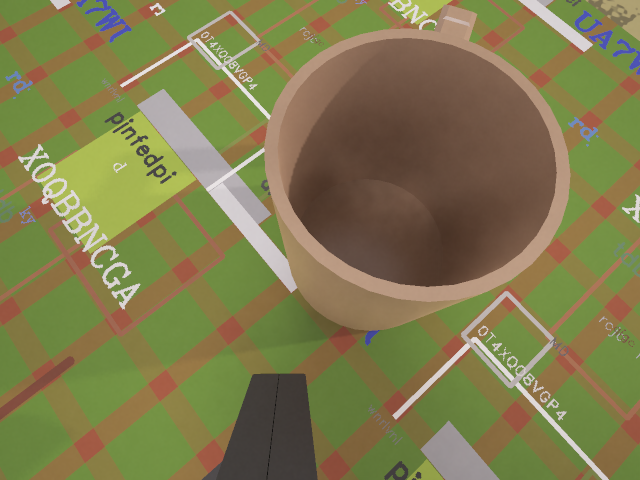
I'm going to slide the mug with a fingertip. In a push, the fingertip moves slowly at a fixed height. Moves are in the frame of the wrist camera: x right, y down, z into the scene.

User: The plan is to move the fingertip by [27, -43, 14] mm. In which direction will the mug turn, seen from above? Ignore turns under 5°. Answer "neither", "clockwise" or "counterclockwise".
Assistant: neither

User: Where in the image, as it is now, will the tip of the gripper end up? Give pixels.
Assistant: [363, 244]

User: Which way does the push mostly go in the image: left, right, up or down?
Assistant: up

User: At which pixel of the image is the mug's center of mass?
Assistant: [386, 207]
